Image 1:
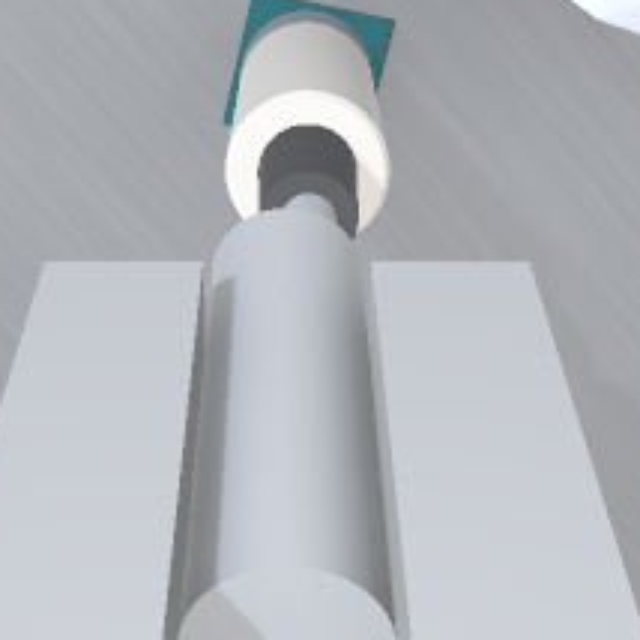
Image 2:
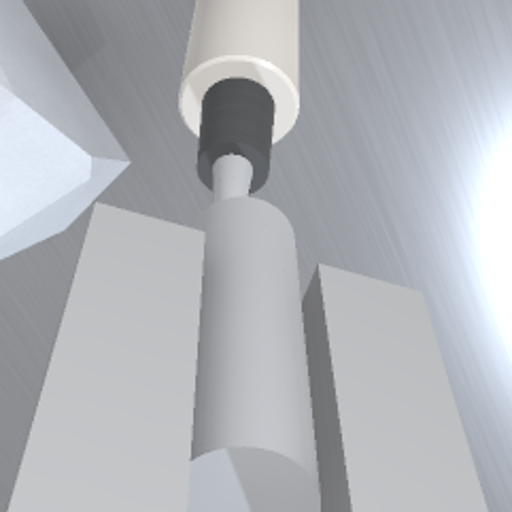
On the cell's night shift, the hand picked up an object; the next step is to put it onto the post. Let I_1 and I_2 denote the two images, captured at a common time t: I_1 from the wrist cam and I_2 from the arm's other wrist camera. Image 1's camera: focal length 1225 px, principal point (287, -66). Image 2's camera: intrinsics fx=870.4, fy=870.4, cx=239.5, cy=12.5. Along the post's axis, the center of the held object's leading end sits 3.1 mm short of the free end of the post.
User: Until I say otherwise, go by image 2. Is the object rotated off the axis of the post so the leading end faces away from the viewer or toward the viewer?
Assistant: Away
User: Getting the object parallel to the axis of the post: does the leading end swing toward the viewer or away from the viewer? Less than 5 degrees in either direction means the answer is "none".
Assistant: Toward
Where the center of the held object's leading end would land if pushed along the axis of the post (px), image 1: (287, 256)
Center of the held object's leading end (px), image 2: (241, 241)
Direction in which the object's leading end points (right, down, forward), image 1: [0.00, -0.35, 0.94]
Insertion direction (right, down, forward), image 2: [0.05, -0.52, 0.85]
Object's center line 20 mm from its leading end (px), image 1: (286, 425)
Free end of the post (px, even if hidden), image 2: (228, 219)
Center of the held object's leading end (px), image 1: (286, 270)
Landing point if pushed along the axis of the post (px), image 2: (243, 224)
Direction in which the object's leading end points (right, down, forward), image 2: [0.00, -0.35, 0.94]
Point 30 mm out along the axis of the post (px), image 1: (311, 430)
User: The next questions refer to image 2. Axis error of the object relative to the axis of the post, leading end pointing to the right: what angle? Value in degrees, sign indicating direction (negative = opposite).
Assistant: -2
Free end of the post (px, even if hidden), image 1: (309, 258)
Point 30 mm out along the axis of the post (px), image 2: (210, 427)
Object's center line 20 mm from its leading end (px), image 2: (242, 349)
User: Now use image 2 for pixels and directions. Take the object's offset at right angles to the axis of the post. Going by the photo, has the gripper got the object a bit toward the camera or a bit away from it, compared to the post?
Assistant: A bit away from the camera, 0.7 mm.
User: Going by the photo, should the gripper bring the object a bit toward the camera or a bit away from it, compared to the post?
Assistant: A bit toward the camera, 0.7 mm.
